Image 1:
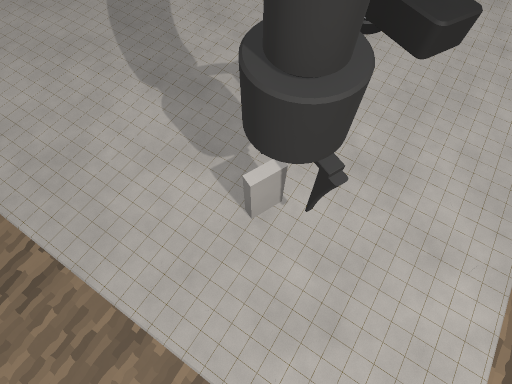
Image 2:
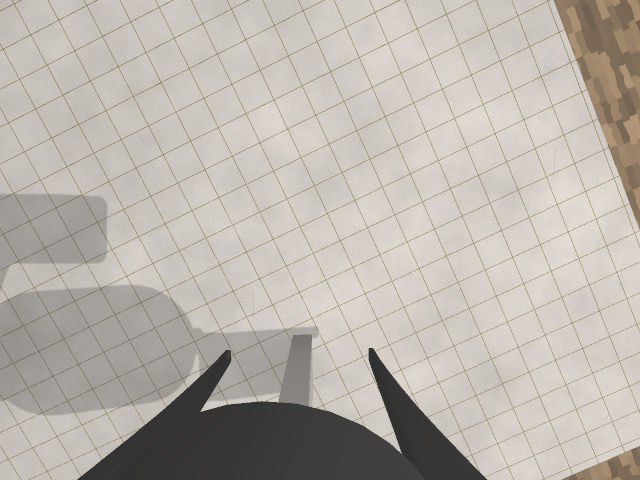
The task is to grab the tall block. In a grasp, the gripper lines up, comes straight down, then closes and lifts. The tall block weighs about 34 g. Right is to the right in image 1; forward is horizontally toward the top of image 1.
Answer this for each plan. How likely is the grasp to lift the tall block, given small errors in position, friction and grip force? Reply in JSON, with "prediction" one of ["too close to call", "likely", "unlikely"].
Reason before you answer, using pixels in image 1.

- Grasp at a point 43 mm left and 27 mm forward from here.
Open fingertips: (224, 132) and (262, 184)
Their height above the table: 36 mm
Way in: a finger hits the tall block at (260, 166).
Answer: {"prediction": "unlikely"}
